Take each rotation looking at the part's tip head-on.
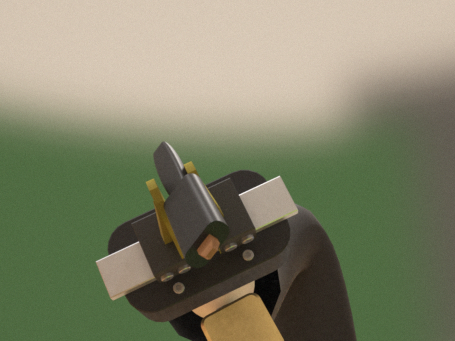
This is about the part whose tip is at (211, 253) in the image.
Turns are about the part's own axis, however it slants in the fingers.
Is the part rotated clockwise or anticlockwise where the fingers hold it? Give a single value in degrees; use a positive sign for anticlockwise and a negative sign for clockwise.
+31

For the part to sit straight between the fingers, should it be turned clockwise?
yes
